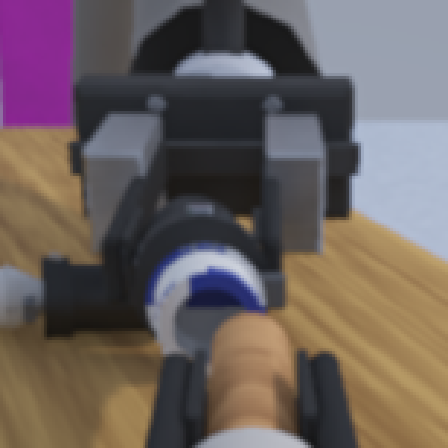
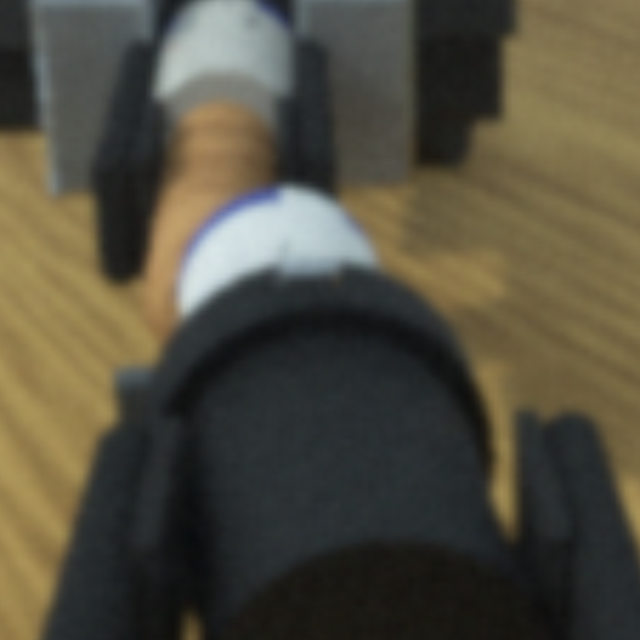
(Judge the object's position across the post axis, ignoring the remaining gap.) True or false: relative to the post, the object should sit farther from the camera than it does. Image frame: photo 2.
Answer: True
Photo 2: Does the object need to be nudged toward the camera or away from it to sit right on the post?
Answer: Away from it
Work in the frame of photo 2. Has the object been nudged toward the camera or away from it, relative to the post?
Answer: Toward it
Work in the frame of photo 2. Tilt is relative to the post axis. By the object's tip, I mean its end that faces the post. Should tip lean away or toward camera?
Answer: away
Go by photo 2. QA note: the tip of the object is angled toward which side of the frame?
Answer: Left
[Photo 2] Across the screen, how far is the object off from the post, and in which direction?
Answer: 6 mm to the right
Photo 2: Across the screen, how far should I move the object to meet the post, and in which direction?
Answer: 6 mm to the left
